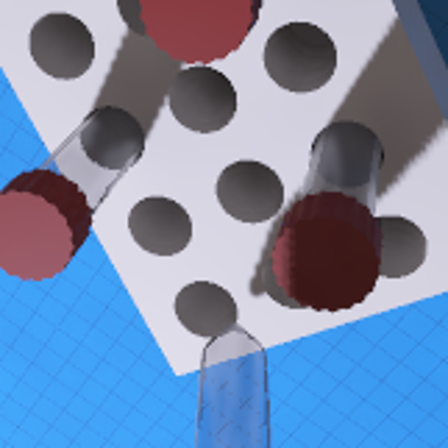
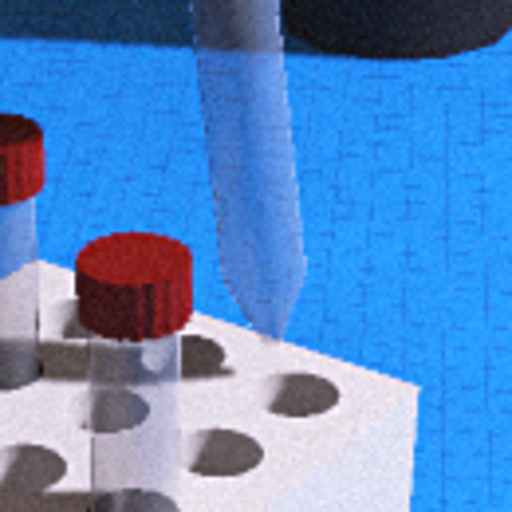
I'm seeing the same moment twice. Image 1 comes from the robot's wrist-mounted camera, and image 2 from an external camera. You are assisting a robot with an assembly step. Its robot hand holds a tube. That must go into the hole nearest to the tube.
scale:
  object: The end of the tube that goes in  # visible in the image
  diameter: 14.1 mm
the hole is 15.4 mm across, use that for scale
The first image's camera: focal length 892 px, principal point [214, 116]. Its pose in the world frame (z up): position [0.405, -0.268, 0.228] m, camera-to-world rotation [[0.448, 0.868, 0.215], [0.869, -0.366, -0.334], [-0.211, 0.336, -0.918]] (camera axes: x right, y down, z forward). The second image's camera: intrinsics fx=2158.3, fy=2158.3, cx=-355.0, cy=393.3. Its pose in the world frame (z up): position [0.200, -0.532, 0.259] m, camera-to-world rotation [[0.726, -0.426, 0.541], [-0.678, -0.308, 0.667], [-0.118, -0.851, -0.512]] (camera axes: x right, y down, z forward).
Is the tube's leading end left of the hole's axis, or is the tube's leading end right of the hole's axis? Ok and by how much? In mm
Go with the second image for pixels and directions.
Left, 4.2 mm

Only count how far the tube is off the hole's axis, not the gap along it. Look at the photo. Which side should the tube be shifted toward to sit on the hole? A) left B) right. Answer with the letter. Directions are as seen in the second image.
B

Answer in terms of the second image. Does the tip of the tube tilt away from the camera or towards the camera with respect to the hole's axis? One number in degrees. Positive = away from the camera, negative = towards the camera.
-8

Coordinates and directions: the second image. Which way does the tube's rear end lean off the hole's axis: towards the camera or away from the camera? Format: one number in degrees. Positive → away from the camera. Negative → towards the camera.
8

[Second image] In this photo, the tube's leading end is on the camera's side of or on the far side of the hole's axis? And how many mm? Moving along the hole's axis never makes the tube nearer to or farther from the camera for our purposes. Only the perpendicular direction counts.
Far side, 6.9 mm

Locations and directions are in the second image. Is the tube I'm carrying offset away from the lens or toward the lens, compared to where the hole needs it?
It's offset away from the lens.

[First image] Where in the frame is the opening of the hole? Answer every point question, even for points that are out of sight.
[205, 309]

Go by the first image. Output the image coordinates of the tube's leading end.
[234, 329]

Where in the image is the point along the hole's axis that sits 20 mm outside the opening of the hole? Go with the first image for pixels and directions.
[185, 359]

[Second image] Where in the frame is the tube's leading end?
[271, 340]

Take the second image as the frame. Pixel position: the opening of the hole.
[294, 394]

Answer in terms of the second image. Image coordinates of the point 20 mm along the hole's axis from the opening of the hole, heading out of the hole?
[298, 294]

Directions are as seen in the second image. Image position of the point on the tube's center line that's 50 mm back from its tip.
[240, 69]

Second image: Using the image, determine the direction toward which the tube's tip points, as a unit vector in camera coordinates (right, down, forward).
[0.21, 0.91, 0.36]

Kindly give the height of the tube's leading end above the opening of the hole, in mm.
6.6 mm

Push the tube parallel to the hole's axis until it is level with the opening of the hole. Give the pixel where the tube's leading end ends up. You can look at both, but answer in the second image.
[270, 372]

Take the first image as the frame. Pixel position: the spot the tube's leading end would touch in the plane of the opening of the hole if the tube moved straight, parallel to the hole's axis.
[239, 313]
